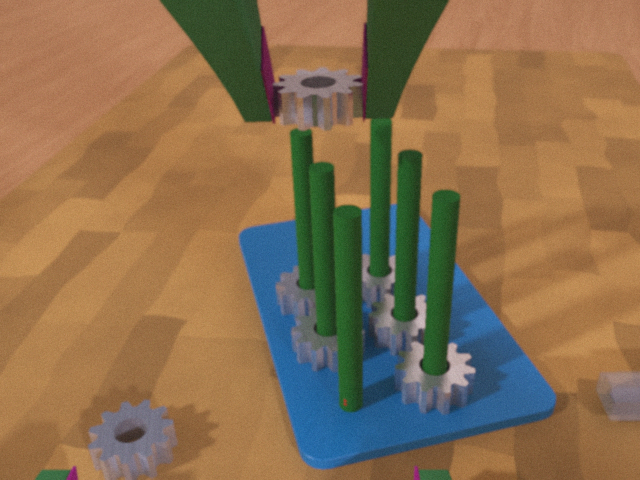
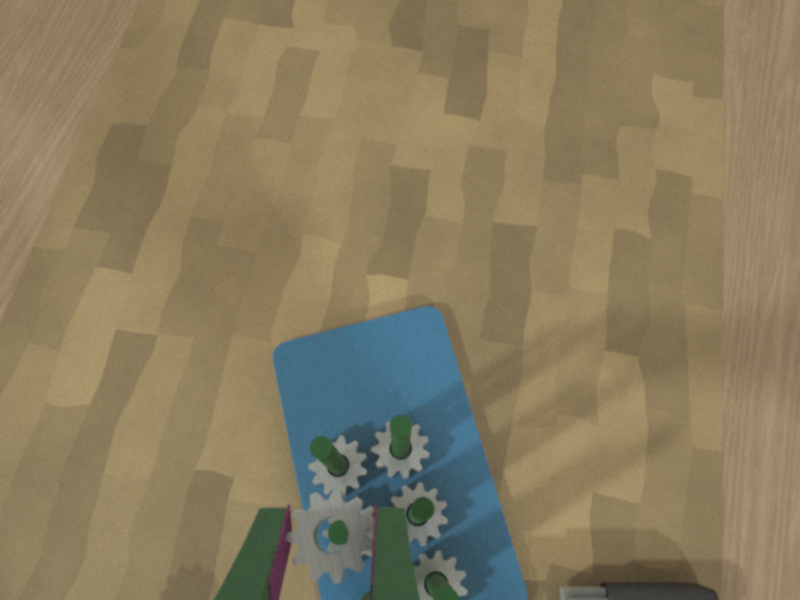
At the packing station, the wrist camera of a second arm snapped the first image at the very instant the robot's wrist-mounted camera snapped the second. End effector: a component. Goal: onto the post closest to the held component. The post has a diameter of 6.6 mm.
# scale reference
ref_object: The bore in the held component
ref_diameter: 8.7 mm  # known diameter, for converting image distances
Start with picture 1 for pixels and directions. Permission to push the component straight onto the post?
Yes. It's lined up and straight, so push it straight on.
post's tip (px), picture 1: [321, 167]
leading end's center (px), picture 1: [319, 113]
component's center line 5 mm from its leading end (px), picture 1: [318, 94]
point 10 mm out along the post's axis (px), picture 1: [320, 131]
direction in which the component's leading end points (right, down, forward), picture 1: [0.04, 0.85, 0.53]
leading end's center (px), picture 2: [334, 535]
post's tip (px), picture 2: [339, 532]
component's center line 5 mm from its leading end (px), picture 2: [332, 535]
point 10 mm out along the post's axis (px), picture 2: [336, 532]
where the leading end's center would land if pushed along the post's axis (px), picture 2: [339, 534]
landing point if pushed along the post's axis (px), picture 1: [321, 168]
